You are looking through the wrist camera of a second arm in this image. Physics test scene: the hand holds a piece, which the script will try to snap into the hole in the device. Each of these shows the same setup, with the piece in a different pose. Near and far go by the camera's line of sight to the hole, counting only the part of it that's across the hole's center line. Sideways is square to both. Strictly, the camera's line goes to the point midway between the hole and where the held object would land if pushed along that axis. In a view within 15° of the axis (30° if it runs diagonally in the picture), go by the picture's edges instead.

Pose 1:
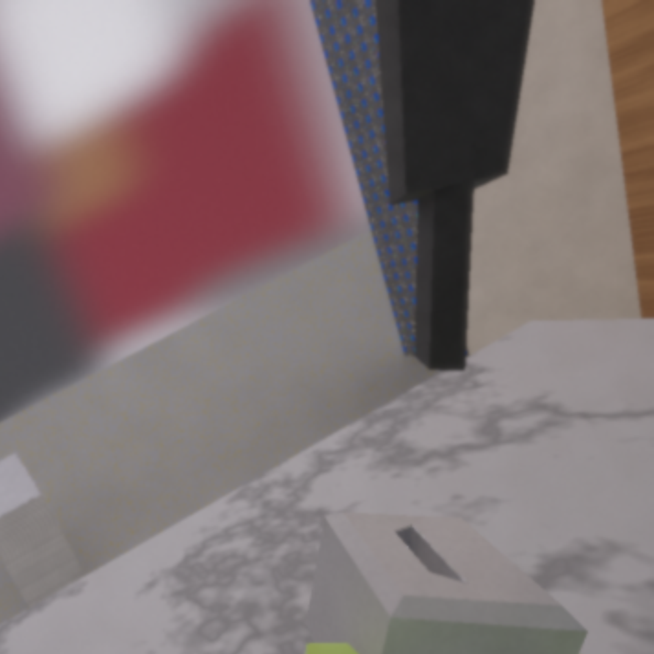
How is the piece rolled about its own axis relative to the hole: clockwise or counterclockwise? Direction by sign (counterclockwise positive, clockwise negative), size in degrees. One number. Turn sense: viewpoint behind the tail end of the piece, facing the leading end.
-16
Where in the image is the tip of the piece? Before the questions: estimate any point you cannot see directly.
(435, 362)
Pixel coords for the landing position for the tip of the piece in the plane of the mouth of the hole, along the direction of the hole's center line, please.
(393, 547)
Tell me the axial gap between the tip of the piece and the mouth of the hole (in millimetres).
22.8 mm

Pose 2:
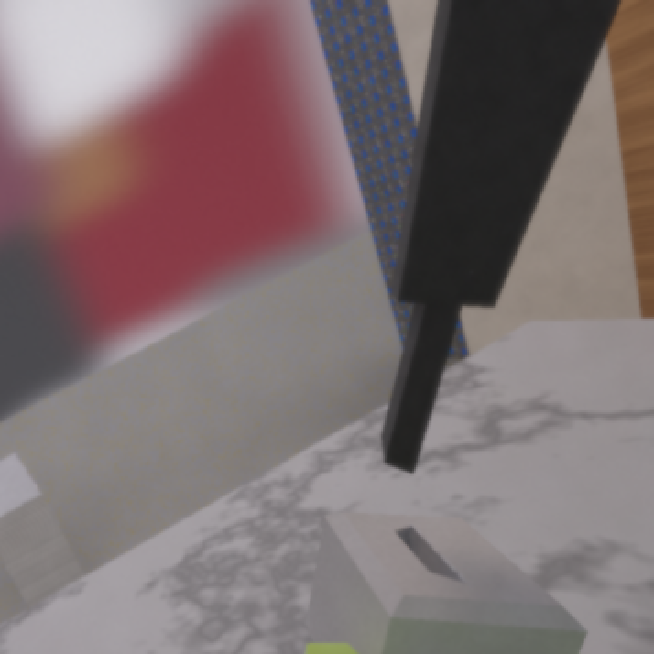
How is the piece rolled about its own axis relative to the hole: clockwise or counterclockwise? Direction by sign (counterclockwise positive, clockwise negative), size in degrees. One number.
-19
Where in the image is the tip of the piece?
(395, 452)
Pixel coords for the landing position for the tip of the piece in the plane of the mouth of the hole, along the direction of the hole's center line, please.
(374, 549)
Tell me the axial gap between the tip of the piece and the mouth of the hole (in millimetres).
12.7 mm

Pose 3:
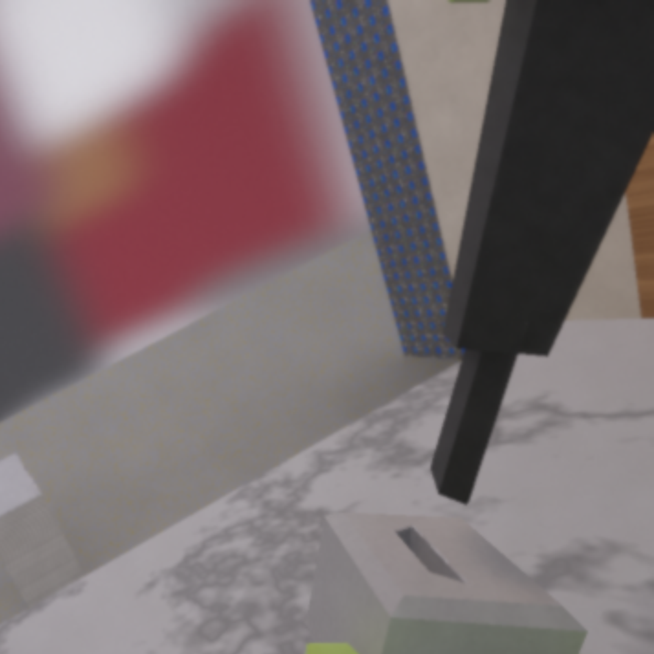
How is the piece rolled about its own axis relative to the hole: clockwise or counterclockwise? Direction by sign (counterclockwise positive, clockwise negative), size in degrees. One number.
-20
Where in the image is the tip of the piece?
(446, 483)
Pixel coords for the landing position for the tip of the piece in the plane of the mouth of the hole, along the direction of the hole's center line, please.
(432, 536)
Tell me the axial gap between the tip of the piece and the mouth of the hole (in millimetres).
7.4 mm

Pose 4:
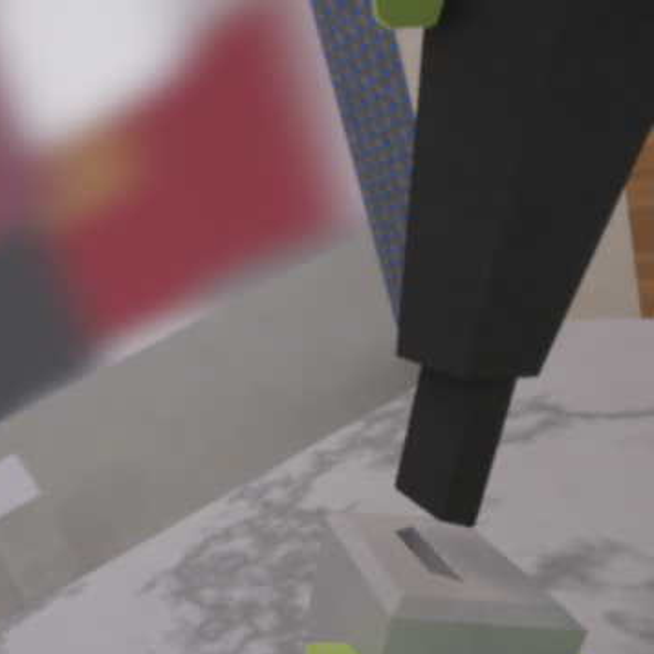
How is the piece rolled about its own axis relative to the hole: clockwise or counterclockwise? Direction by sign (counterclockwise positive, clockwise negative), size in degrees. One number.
8
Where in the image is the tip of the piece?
(426, 503)
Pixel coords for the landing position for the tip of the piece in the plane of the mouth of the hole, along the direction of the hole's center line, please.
(416, 541)
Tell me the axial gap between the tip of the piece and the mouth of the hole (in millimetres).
5.2 mm

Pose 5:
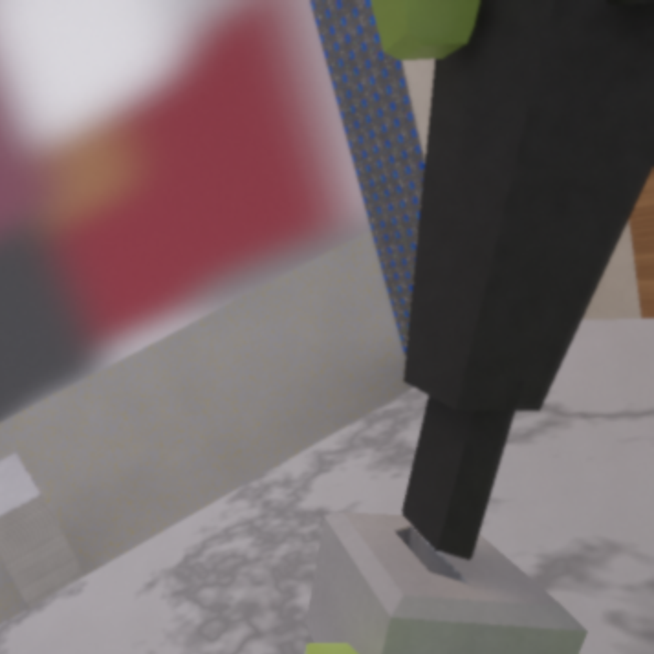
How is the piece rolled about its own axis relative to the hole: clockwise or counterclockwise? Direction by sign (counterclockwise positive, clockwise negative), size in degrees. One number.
0
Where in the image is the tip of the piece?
(429, 532)
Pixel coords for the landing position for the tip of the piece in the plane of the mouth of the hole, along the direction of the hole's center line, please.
(424, 550)
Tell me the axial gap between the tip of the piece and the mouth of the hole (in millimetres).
2.5 mm
